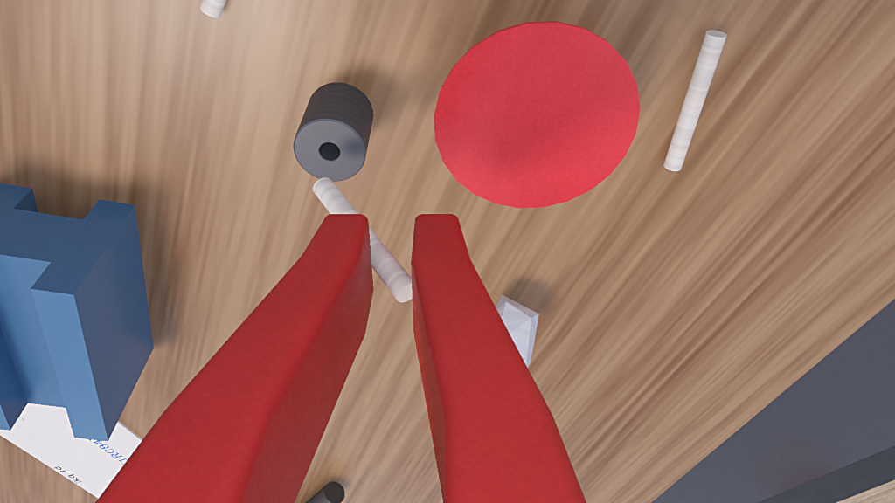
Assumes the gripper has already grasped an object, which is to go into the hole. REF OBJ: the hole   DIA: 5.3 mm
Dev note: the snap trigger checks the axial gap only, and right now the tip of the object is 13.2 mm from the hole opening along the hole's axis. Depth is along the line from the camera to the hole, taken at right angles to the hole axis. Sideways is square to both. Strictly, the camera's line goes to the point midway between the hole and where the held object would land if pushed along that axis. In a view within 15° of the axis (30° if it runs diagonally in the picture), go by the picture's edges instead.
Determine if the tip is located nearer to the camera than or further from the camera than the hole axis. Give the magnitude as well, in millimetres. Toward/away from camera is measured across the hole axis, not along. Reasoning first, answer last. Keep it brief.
Tip at (322, 186), hole at (329, 151)
Gap along the axis ≈ 13.2 mm
Pushed straight in, it lands at (330, 158)
Its miss has a component of 5.5 px further from the camera
Scale that way ≈ 3.3 px/mm
Offset = 5.5 / 3.3 = 1.7 mm
So: Further, 1.7 mm
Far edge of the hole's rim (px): (327, 160)
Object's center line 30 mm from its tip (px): (383, 263)
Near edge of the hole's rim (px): (331, 143)
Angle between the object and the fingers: 37°
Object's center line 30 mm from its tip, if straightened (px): (299, 268)
